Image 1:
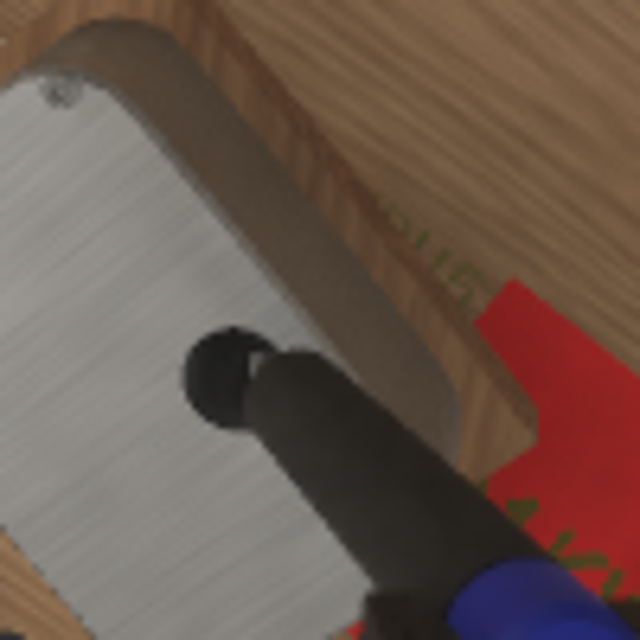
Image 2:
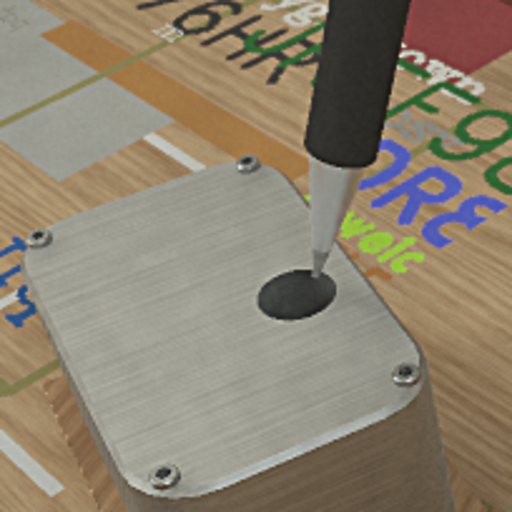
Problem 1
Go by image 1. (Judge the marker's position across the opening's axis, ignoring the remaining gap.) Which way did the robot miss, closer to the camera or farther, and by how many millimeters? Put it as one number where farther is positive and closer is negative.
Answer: -4.1 mm
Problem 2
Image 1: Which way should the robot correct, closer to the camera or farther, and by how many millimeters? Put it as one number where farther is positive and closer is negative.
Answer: +4.1 mm
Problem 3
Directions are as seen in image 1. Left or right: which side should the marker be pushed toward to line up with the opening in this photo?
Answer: left
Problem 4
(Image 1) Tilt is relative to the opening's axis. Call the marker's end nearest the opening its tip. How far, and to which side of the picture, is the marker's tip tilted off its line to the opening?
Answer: 13° to the left
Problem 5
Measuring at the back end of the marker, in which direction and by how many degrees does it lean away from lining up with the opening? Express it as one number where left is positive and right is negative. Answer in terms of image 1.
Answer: -13°
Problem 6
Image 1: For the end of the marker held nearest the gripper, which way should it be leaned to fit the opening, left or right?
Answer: left
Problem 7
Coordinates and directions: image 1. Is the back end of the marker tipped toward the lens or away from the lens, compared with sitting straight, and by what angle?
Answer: Toward the lens, 15°
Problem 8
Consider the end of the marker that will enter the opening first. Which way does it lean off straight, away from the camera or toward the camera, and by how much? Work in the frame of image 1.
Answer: Away from the camera, 15°
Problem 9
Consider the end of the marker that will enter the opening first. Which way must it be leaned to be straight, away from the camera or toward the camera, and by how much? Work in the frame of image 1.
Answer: Toward the camera, 15°
